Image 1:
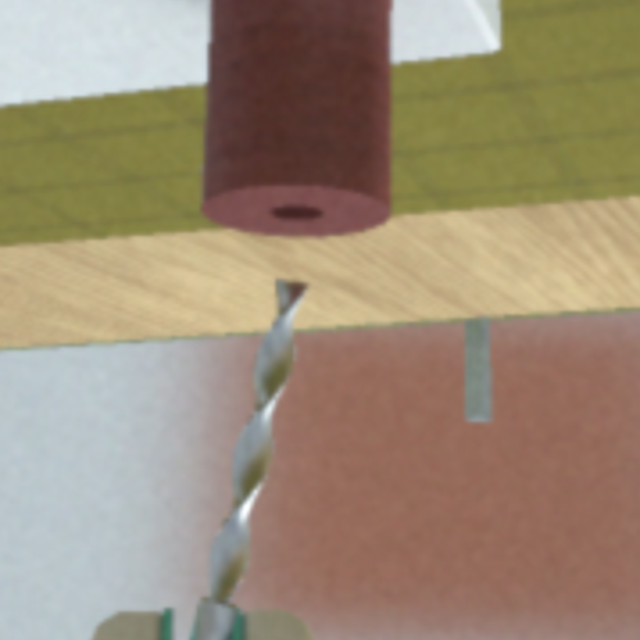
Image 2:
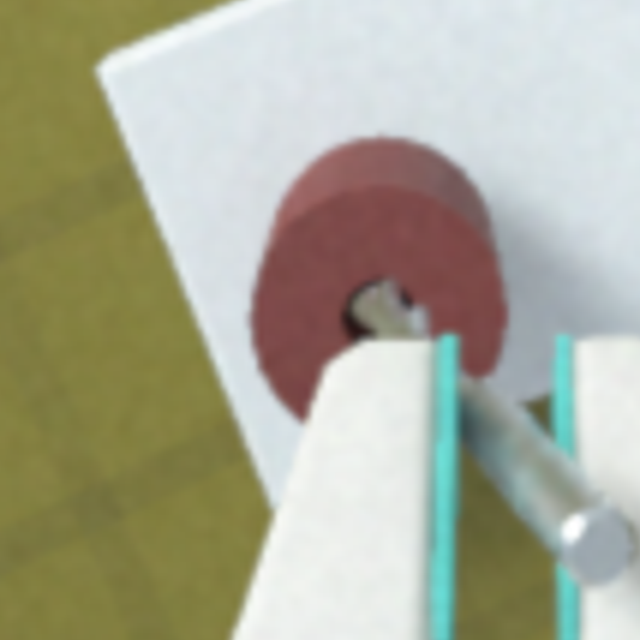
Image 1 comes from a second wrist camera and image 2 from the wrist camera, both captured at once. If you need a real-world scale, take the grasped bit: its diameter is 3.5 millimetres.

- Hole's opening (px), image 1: [296, 213]
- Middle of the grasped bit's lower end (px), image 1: [292, 282]
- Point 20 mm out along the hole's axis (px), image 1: [291, 431]
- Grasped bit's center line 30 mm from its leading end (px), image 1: [217, 610]
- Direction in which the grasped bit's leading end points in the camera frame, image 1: [0.23, -0.93, 0.28]
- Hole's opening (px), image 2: [378, 316]
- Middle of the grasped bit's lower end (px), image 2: [377, 297]
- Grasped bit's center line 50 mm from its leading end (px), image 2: [583, 529]
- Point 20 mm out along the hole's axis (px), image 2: [374, 393]
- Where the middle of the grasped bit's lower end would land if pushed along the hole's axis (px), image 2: [378, 278]
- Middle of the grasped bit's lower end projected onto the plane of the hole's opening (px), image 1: [294, 220]
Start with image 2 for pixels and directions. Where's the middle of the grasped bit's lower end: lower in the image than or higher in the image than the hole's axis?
Higher
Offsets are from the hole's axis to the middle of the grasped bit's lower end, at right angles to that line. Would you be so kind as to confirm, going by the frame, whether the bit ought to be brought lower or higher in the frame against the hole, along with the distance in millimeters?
Lower, 2.6 mm
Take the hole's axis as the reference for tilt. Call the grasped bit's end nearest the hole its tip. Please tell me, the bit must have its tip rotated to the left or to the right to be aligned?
To the right.
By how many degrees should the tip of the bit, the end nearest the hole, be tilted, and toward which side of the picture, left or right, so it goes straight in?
11° to the right
